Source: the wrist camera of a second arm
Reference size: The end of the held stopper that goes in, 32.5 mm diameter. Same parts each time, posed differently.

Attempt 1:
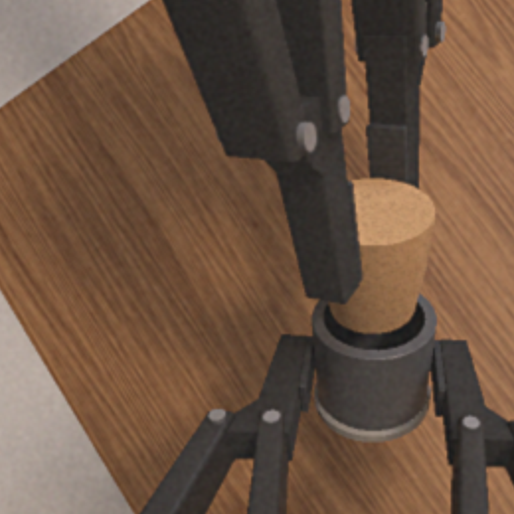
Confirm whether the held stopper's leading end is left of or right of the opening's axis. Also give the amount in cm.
Left, 0.1 cm
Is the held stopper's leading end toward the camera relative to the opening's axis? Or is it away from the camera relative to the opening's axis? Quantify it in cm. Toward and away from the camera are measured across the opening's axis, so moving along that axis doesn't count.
Away, 0.3 cm
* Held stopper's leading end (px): (372, 304)

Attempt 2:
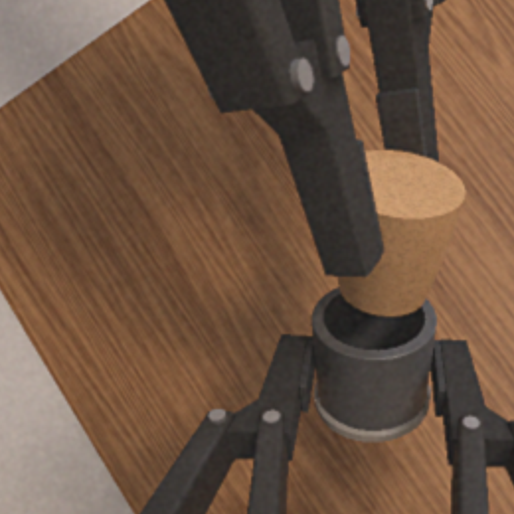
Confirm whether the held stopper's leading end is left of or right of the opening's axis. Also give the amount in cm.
Right, 0.3 cm
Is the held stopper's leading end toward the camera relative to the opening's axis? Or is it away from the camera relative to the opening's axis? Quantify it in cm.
Toward, 0.1 cm
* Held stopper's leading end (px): (383, 286)

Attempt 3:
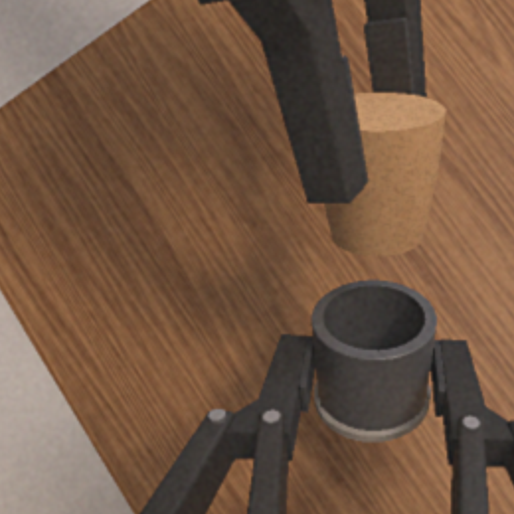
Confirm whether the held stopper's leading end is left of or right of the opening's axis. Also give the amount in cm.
0.0 cm
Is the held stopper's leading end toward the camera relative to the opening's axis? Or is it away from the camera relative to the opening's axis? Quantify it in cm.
Away, 0.7 cm
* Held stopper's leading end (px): (377, 234)

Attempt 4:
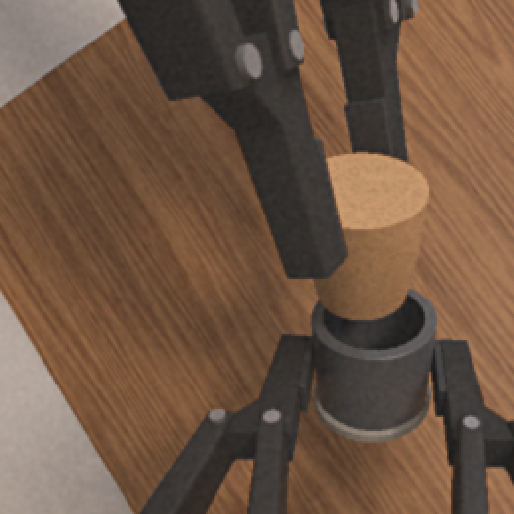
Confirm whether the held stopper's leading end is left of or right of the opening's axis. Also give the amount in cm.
Left, 0.4 cm
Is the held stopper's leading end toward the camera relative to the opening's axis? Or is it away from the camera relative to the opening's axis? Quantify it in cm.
Toward, 0.1 cm
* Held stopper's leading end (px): (362, 289)

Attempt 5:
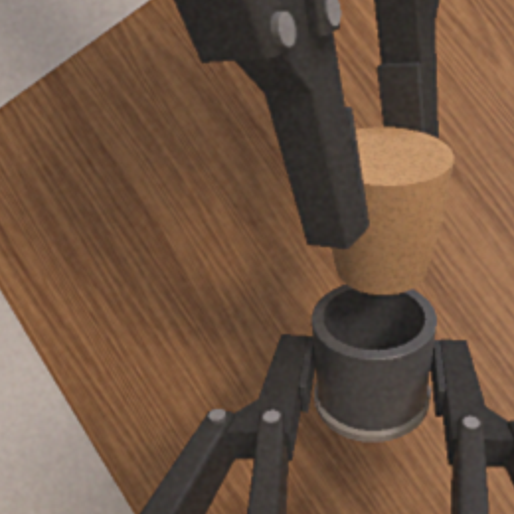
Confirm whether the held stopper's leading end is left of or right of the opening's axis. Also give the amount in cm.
Right, 0.2 cm
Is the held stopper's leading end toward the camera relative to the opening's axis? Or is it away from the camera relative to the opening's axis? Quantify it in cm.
Away, 0.1 cm
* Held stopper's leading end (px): (381, 267)
